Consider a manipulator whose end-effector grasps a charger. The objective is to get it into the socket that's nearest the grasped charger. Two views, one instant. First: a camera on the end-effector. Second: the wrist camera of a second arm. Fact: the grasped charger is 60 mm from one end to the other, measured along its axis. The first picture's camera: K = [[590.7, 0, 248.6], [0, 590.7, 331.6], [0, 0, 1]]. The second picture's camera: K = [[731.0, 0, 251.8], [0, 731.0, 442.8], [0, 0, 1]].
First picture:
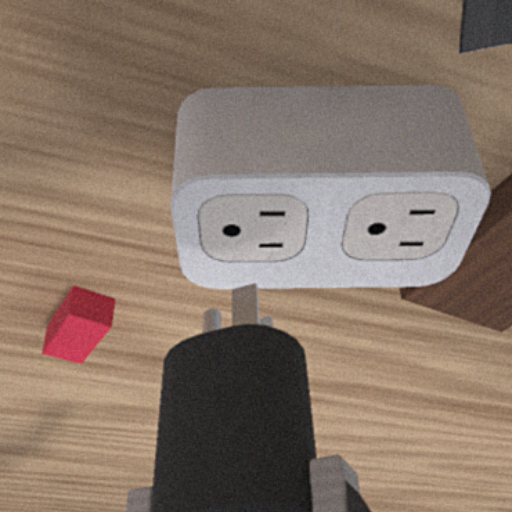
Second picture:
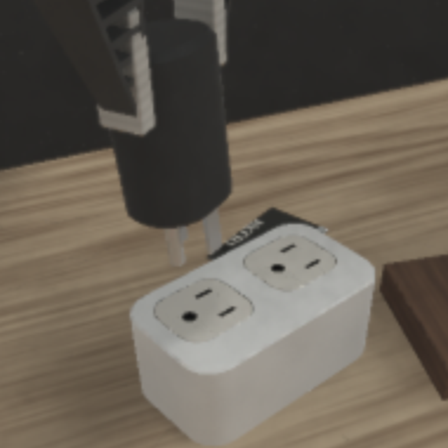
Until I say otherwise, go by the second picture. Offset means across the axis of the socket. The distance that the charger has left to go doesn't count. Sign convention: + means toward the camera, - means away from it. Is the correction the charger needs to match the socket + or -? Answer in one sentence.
The correction is -.

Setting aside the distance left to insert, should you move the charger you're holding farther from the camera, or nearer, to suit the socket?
Farther

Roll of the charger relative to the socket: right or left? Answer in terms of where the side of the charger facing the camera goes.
Right

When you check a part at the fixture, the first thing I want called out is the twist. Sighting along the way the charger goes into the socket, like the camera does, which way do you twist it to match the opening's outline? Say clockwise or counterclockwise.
clockwise

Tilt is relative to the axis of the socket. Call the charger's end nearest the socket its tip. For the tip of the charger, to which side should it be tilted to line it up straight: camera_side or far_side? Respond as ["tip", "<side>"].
["tip", "far_side"]

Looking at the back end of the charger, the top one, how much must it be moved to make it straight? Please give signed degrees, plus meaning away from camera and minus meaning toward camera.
-6°

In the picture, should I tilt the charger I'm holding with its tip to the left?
Yes

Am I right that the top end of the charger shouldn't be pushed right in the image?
No
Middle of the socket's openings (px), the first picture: (253, 230)
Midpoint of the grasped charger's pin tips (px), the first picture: (233, 308)
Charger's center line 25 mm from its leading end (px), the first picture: (234, 390)
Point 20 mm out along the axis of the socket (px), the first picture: (254, 289)
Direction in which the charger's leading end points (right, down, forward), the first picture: [-0.02, -0.77, 0.64]
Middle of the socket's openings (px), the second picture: (203, 309)
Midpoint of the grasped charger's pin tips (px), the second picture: (188, 254)
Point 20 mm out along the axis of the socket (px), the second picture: (200, 258)
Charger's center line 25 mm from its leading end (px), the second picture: (176, 174)
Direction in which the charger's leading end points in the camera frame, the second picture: [0.08, 0.72, 0.69]
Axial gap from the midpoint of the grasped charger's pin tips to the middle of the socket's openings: 24.9 mm
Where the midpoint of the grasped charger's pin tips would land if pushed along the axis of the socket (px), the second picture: (193, 318)
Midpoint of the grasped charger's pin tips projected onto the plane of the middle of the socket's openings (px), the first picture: (233, 234)

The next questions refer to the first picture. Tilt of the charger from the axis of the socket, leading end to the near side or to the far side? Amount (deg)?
8 deg to the far side
